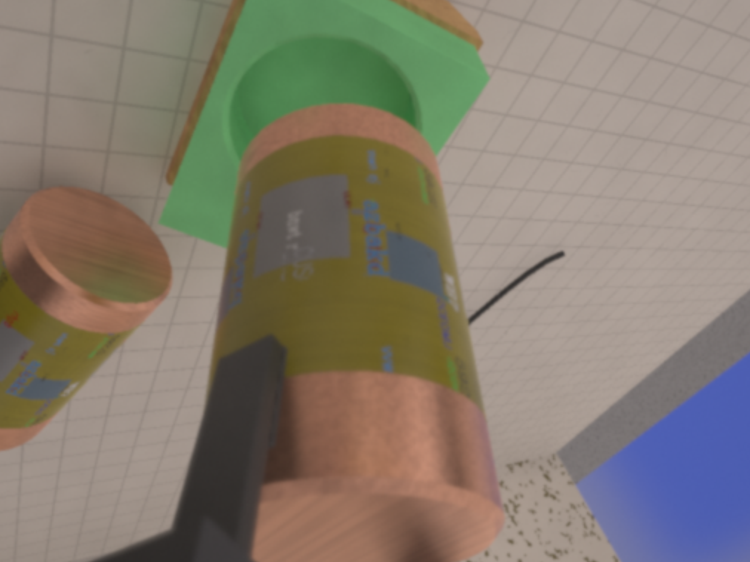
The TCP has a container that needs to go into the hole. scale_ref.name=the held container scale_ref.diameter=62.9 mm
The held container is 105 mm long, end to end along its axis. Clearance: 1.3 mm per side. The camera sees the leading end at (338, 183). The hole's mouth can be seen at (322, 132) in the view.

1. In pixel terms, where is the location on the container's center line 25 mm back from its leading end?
(340, 242)
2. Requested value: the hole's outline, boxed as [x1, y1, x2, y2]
[228, 40, 415, 208]
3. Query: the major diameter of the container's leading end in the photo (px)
187
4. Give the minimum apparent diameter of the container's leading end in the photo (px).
138
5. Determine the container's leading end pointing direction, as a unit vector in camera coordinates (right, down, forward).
[-0.02, -0.75, 0.66]
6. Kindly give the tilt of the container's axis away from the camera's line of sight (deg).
43
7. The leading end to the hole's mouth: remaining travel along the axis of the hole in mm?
27.8 mm
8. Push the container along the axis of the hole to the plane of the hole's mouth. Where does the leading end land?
(338, 139)
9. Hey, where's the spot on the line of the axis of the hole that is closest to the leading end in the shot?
(320, 175)
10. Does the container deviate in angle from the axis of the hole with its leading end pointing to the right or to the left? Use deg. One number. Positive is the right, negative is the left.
-1
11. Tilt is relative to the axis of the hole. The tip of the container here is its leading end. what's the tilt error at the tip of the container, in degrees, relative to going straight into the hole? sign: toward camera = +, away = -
+10°
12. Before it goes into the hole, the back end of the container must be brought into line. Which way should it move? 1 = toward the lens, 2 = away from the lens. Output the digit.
1
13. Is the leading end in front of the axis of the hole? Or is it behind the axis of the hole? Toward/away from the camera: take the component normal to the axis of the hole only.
behind
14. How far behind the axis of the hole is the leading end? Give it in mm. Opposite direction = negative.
+2.6
